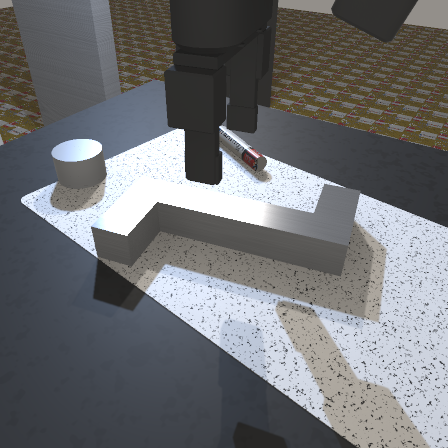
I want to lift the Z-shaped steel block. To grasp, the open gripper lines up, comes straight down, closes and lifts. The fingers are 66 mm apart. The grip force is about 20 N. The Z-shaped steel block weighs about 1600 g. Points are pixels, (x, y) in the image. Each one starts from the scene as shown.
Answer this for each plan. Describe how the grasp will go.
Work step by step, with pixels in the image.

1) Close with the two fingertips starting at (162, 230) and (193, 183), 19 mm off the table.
Way in: clear.
The fingers overlap it by 9 mm from their tips.
Width at the pads: 29 mm
Once gripped, the pads press on it head-on.
Weight: about 1600 g
Center of mass: (233, 222), 45 mm horizontally from the middle of where it's gripped
That's more twist than the pads can resist.
Answer: It swings in the fingers, since they grip too far from its center of mass.

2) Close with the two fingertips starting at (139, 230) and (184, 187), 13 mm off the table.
Way in: a finger hits the Z-shaped steel block at (124, 210).
Answer: A finger hits the Z-shaped steel block on the way in.
